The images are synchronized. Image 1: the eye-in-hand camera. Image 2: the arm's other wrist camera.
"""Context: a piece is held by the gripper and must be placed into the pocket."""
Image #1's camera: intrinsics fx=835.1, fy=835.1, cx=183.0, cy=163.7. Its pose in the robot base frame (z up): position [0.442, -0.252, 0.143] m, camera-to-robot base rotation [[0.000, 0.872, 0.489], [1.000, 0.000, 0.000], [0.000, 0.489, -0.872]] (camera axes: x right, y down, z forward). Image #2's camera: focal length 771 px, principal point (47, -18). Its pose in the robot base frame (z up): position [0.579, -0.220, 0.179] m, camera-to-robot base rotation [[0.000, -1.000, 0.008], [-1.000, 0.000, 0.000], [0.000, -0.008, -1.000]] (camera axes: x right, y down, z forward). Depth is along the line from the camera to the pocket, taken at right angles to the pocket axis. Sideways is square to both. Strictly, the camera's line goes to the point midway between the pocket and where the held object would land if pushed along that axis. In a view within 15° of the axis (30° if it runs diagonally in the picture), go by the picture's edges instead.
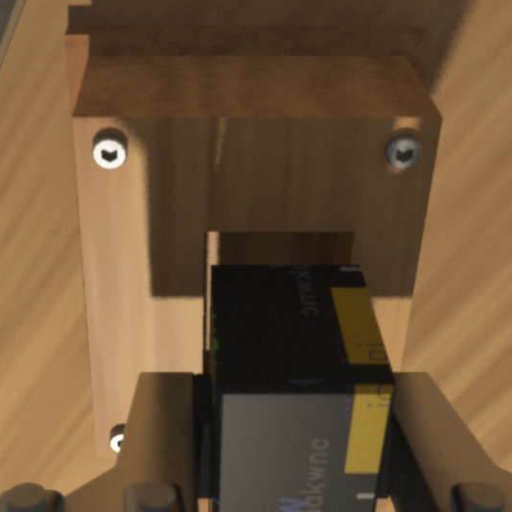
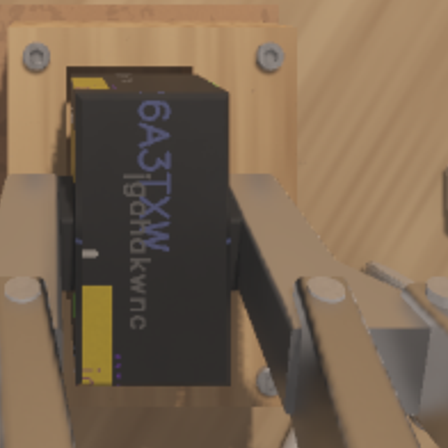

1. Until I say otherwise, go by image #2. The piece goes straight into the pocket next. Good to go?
Yes. It's lined up and straight, so guide it straight in.
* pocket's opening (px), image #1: (272, 338)
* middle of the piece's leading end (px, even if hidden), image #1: (277, 367)
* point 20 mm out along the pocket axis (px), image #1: (284, 424)
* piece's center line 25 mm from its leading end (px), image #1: (293, 489)
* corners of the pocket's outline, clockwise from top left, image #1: (204, 231), (354, 231), (330, 429), (201, 429)
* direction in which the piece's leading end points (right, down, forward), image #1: [0.00, -0.49, 0.87]
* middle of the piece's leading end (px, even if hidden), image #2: (133, 192)
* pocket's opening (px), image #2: (129, 182)
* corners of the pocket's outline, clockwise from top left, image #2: (66, 66), (192, 66), (193, 299), (66, 299)
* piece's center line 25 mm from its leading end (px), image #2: (151, 235)
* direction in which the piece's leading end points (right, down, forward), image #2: [0.00, 0.01, 1.00]
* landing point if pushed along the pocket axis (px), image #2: (129, 182)
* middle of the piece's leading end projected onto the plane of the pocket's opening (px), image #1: (273, 338)
